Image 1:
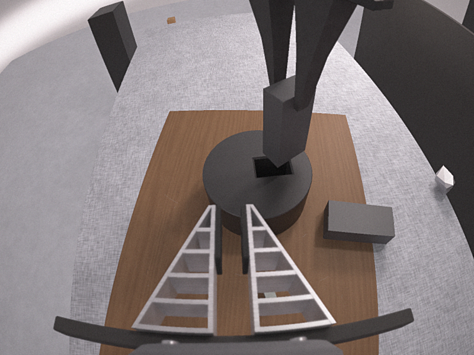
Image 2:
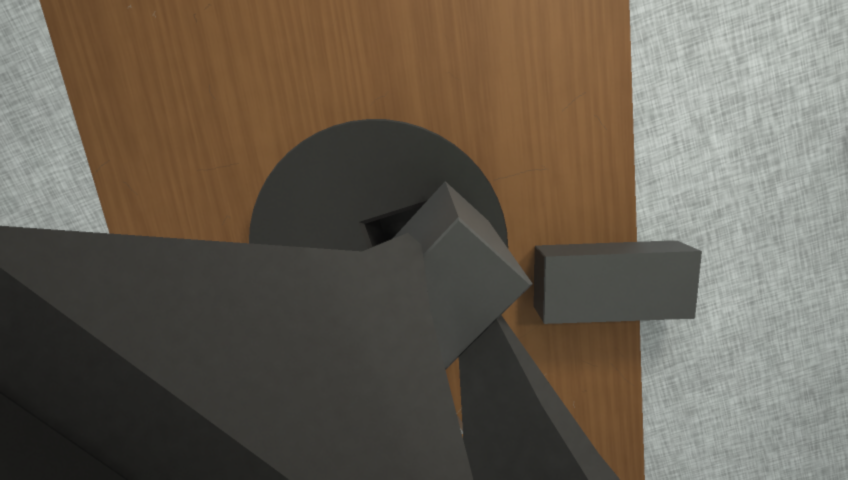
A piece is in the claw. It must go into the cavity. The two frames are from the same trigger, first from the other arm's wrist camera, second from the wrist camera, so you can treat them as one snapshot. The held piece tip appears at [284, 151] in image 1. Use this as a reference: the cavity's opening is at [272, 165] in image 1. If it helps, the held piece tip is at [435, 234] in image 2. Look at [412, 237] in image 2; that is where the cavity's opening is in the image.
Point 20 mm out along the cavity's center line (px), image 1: [273, 154]
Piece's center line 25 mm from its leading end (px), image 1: [285, 136]
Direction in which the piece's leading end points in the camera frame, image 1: [0.07, 0.57, 0.82]
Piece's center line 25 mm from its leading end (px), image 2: [436, 248]
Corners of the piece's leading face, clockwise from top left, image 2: [445, 182], [486, 220], [426, 283], [385, 247]
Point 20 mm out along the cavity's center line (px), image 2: [411, 248]
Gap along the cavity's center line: 20 mm
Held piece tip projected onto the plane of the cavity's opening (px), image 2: [434, 225]
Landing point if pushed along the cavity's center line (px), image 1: [282, 162]
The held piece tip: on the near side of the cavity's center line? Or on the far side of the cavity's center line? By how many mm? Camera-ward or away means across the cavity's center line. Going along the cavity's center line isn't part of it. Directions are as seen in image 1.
5 mm to the far side
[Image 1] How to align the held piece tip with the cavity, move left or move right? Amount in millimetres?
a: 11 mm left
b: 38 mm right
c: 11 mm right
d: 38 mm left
a
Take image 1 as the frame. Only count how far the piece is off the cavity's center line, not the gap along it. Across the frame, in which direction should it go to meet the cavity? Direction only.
left
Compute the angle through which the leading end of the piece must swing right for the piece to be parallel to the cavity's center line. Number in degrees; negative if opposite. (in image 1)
0
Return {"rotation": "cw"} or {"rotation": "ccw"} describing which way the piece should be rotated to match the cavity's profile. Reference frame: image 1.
{"rotation": "cw"}
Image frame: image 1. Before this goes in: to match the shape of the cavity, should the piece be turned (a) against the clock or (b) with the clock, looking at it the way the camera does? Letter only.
b
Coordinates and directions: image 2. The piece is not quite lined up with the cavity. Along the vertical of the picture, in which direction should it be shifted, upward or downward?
Downward
